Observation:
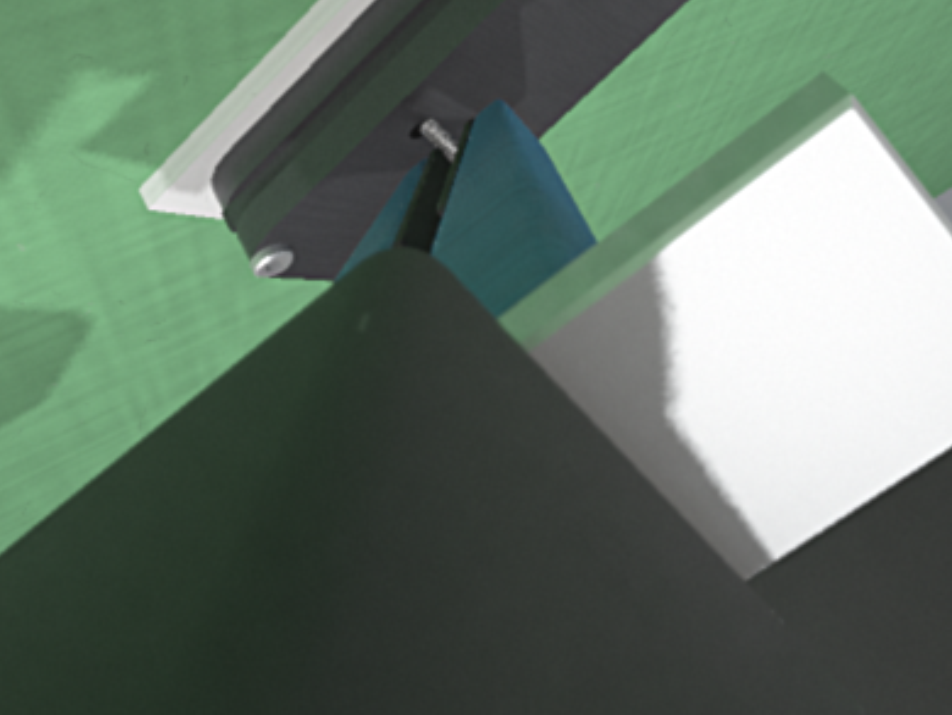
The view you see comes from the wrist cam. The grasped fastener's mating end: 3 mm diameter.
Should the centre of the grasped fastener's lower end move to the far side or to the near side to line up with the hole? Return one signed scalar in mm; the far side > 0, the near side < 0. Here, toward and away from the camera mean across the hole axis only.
0.4
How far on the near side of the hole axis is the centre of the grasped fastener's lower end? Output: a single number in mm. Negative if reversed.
0.4
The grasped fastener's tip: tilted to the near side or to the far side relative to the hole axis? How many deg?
Unclear from this view: somewhere between 16° to the near side and 13° to the far side. I'd look again from closer, or from another side.
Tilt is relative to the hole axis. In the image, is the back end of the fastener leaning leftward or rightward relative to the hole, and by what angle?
Rightward, 9°
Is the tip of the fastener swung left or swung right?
It's swung left.
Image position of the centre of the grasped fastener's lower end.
(428, 125)
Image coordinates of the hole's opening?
(420, 130)
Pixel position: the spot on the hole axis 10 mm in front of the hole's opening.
(451, 175)
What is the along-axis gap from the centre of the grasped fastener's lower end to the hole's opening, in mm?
0.4 mm
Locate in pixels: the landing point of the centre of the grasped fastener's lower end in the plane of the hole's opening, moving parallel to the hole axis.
(427, 124)
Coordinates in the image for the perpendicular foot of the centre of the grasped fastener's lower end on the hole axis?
(421, 131)
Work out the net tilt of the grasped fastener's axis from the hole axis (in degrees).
9°
